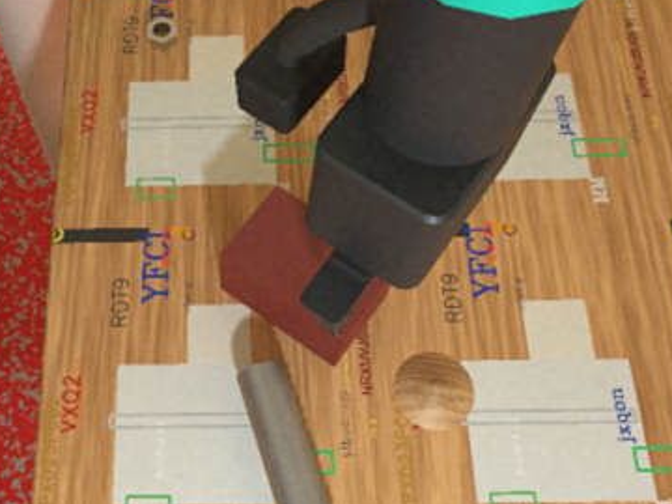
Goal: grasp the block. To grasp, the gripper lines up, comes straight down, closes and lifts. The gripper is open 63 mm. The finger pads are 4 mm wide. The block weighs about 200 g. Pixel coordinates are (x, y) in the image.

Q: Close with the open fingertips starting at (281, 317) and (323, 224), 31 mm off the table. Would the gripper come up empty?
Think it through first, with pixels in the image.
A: Way in: clear.
The fingers overlap it by 19 mm from their tips.
Width at the pads: 56 mm
Once gripped, the pads press on it about 15° from head-on.
Weight: about 200 g
Center of mass: (305, 276), 3 mm horizontally from the middle of where it's gripped
The pads can hold that.
Answer: No
